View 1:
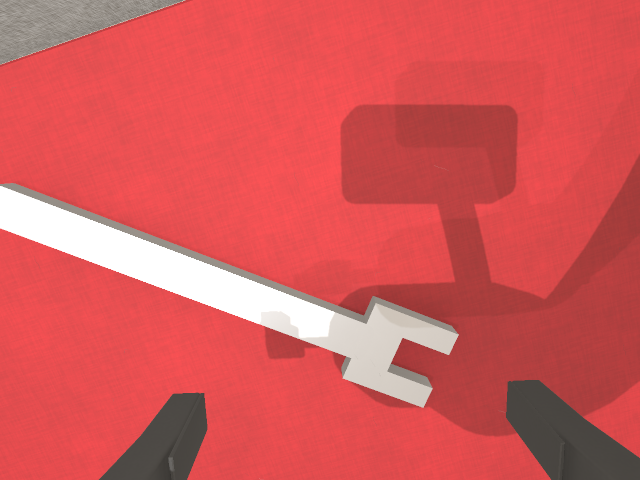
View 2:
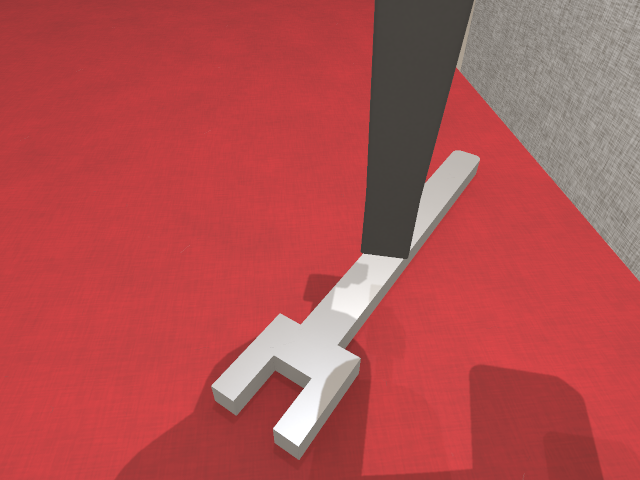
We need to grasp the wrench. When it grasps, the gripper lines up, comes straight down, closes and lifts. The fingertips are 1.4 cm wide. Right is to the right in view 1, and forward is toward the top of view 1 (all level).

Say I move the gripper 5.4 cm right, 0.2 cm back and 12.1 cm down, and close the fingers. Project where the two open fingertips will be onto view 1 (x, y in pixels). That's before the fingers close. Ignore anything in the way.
[344, 300] and [508, 294]

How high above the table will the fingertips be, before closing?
0.3 cm

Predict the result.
A finger hits the wrench on the way in.

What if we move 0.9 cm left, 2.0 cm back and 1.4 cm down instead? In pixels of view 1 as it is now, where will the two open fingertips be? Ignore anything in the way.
[194, 439] and [463, 428]

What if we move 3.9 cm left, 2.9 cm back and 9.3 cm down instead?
[182, 361] and [362, 354]

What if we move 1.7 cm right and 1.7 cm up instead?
[248, 443] and [588, 430]
